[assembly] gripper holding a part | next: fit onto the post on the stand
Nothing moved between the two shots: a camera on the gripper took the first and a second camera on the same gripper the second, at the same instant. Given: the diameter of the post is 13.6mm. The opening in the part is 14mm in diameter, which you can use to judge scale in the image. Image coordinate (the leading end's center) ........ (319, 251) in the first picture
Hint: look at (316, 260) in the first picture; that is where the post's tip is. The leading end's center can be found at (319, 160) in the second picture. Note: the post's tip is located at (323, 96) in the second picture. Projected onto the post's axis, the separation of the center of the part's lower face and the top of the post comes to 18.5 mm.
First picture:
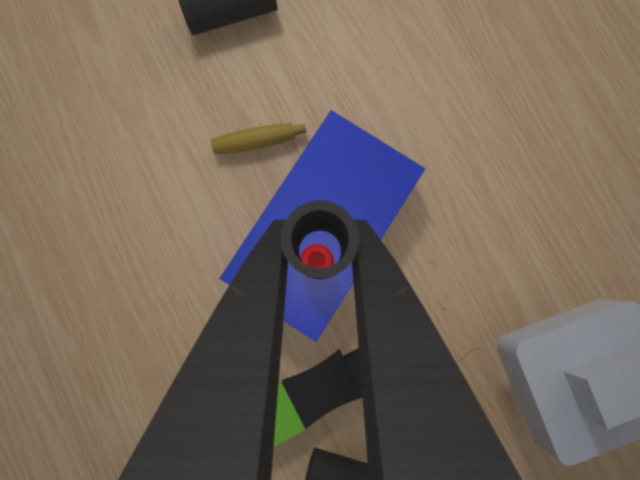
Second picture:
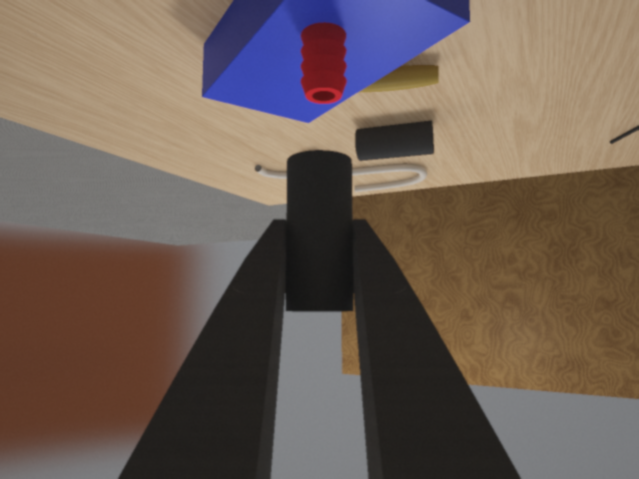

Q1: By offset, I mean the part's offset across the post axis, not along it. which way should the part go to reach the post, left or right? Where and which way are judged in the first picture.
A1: left

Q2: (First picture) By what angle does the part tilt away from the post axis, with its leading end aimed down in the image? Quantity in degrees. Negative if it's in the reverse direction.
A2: 0.0

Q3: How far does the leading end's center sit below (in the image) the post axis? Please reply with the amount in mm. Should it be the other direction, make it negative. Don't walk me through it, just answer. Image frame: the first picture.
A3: -2.1

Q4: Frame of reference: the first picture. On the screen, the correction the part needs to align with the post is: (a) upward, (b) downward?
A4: (b) downward

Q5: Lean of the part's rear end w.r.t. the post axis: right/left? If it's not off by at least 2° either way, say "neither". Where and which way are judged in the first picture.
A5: neither
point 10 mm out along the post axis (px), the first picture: (316, 259)
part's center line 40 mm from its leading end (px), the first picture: (319, 240)
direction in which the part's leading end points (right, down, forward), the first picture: [0.00, 0.10, 1.00]
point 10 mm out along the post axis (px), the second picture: (323, 129)
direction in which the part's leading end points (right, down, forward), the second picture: [0.00, -0.99, 0.13]
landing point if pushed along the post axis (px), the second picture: (319, 99)
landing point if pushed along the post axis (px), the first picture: (319, 254)
